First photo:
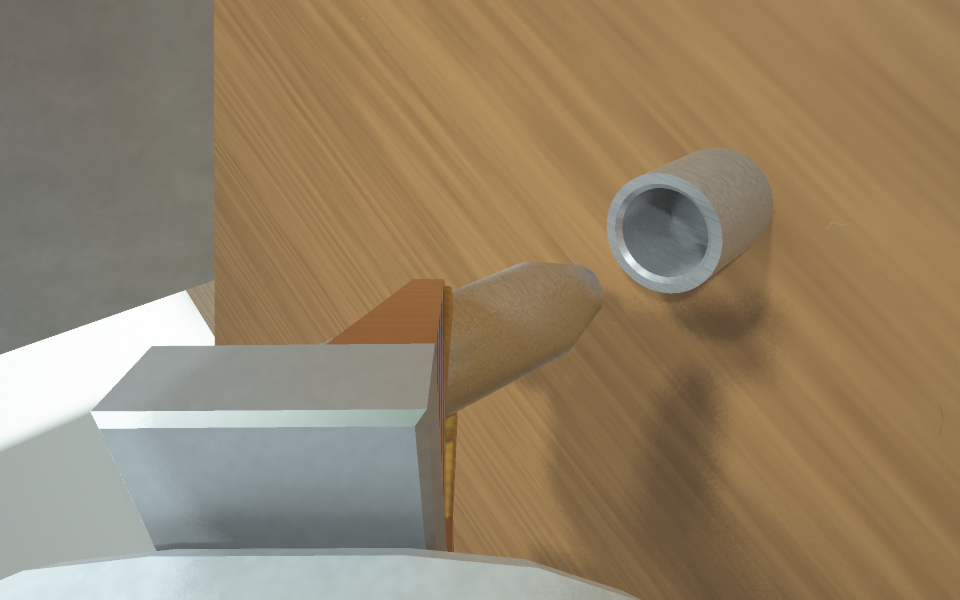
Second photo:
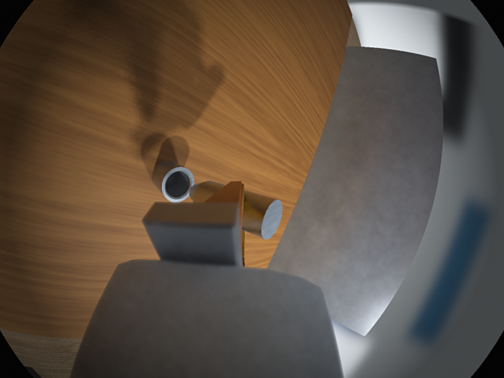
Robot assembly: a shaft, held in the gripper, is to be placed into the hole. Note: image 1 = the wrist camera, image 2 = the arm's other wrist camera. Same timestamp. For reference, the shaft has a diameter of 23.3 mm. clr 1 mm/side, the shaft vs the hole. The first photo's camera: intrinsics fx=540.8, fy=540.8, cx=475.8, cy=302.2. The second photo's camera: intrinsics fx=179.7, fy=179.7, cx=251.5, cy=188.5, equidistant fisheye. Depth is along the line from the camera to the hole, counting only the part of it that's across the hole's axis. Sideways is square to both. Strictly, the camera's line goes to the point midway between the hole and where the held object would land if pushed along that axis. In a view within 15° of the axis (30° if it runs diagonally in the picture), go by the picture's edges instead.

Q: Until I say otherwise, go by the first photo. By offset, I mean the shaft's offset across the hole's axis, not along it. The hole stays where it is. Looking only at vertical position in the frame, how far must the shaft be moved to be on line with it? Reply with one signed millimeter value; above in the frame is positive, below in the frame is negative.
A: +2.0 mm

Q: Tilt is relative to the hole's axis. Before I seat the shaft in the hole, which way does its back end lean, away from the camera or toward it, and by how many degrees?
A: Away from the camera, by 8 degrees.

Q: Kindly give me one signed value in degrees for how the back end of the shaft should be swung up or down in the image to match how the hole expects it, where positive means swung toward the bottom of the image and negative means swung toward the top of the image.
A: +5°

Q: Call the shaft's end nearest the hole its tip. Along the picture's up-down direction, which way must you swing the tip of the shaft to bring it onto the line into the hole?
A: Upward

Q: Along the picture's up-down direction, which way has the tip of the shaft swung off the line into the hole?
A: Downward

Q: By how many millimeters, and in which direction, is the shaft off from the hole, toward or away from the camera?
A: 4.0 mm away from the camera

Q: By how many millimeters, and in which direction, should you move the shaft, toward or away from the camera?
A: 4.0 mm toward the camera

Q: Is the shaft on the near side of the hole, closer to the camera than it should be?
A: No
